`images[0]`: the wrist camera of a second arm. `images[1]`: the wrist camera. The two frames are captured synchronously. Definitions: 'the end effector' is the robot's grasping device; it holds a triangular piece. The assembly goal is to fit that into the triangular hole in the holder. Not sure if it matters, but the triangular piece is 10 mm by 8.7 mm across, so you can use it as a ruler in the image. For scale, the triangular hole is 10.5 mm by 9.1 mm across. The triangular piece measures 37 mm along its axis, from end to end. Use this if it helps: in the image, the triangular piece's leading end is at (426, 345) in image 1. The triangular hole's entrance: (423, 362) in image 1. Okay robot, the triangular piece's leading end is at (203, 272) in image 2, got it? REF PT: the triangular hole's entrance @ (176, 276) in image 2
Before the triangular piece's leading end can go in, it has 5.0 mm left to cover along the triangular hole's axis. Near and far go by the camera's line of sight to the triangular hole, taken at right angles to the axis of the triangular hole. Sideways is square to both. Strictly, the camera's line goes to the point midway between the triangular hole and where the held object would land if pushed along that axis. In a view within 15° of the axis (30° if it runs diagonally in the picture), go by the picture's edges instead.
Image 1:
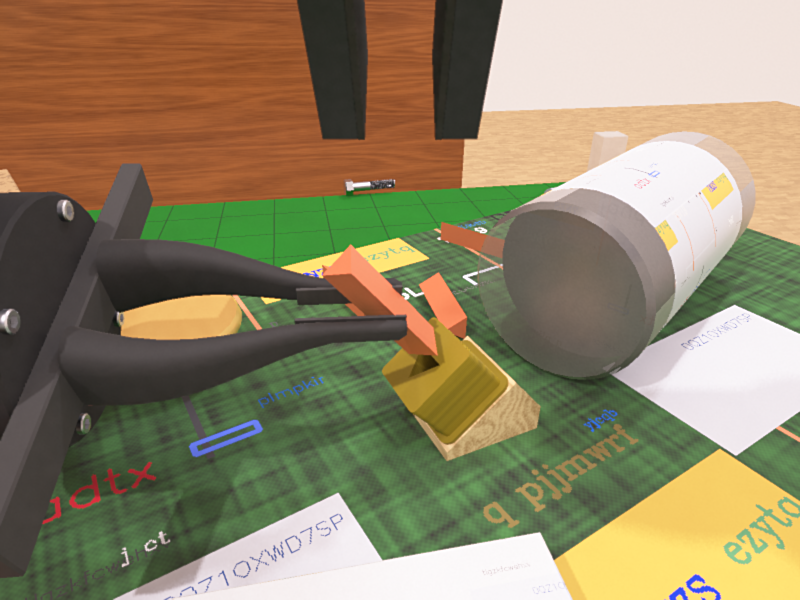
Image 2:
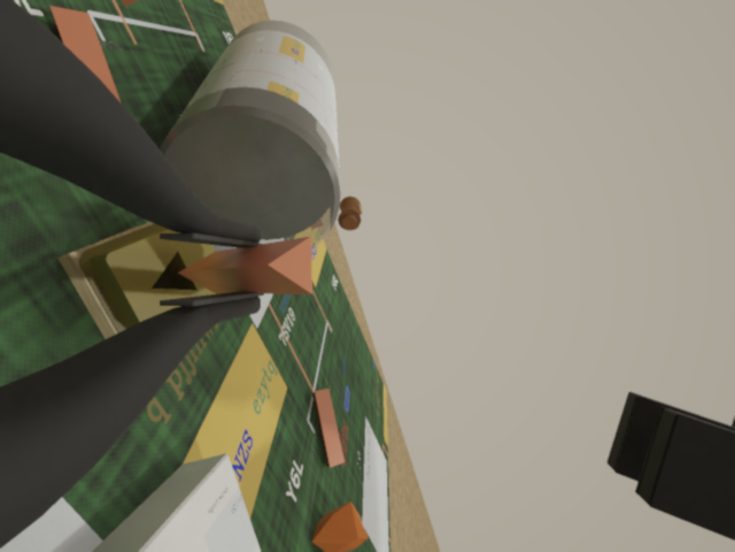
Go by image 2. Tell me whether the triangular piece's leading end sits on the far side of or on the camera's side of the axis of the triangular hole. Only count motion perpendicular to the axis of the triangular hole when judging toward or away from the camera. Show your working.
Image 2: tip at (203, 272), triangular hole at (176, 276)
Image 1: tip at (426, 345), triangular hole at (423, 362)
Let g be the gap along the axis, d the offset away from image 2's camera, and s the offset downward in image 2
s ≈ -0.7 mm
In image 2 it looks 5.8 mm out along the axis: 0.32 g + 0.95 d + 0.01 s = 5.8
In image 1 it looks 2.3 mm out along the axis: 0.71 g - 0.37 d - 0.6 s = 2.3
Solving: g = 5.0 mm, d = 4.4 mm
Final answer: far side

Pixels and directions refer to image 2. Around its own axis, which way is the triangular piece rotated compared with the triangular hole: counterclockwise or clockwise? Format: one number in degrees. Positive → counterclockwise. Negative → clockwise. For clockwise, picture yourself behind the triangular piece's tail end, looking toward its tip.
-26

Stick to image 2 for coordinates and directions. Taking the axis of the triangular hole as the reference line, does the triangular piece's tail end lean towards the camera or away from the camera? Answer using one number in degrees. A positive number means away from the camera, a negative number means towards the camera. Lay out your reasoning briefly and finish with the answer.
Tip at (203, 272)
30 mm back along its center line: (273, 267)
If it were straight, that would be at (269, 270)
The difference has a component of 4.6 px away from the camera
At about 4.89 px/mm, that's 4.6 / 4.89 = 0.9 mm
Its tail end leans asin(0.9 / 30) = 2° that way, so its tip points towards the camera
Final answer: 2

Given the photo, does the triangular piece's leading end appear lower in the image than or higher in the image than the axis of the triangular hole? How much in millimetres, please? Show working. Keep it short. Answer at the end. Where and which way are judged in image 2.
Tip at (203, 272), triangular hole at (176, 276)
Gap along the axis ≈ 5.0 mm
Pushed straight in, it lands at (195, 273)
Its miss has a component of 2.9 px up in the image
Scale that way ≈ 4.22 px/mm
Offset = 2.9 / 4.22 = 0.7 mm
Final answer: 0.7 mm higher

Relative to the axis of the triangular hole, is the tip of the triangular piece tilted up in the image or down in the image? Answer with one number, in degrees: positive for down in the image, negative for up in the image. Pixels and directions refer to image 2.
1

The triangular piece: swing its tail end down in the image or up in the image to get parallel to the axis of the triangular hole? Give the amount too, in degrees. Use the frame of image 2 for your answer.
1° down

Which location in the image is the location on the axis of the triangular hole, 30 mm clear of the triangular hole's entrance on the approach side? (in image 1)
(356, 307)

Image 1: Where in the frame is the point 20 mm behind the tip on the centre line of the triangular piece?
(384, 305)

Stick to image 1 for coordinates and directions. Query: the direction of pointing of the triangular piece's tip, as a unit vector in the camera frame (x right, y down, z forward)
[0.56, 0.55, 0.62]

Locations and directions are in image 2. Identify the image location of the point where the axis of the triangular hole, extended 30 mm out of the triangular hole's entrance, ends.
(233, 275)

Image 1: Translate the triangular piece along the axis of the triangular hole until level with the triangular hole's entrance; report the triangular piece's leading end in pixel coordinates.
(436, 353)
